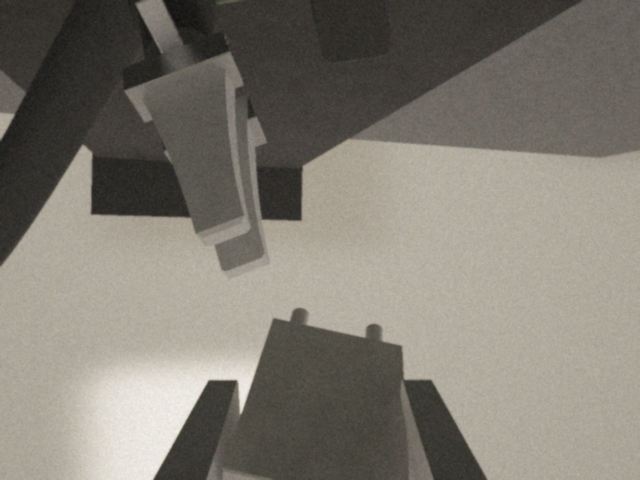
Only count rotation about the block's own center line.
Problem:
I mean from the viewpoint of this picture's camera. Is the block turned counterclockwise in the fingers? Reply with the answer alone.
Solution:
No
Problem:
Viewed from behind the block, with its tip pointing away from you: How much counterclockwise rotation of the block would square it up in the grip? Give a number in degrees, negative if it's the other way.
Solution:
10.1
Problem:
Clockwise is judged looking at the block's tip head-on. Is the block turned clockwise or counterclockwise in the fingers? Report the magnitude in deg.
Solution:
Counterclockwise, 10.1°
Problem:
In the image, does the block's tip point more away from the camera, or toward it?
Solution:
Away
